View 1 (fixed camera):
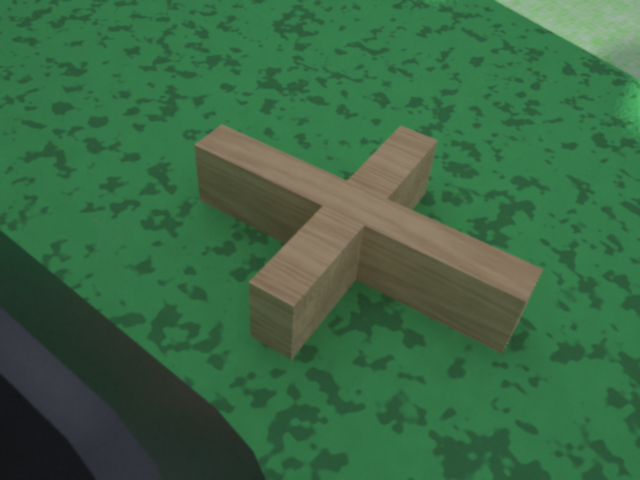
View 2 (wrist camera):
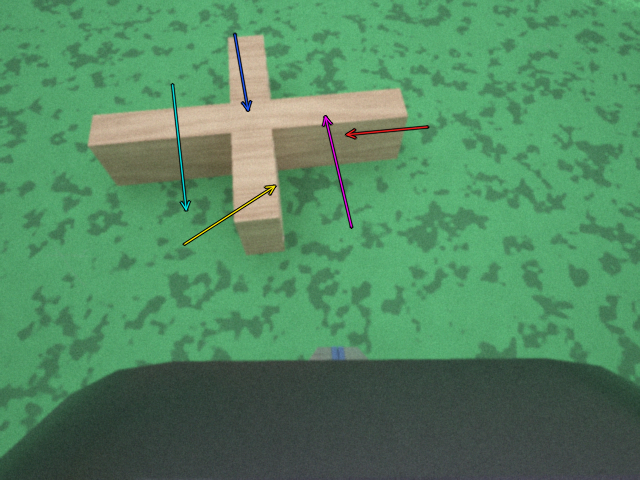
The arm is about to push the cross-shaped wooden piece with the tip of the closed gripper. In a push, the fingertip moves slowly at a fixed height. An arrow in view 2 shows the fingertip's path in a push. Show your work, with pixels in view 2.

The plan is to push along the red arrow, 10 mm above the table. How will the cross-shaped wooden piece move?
Center of mass: [255, 138]
Path: [427, 127] to [346, 134]
Looking along the push, its line passes 1 mm right of the center of mass.
That leaves almost no lever to turn it.
Answer: It slides along with almost no turn.
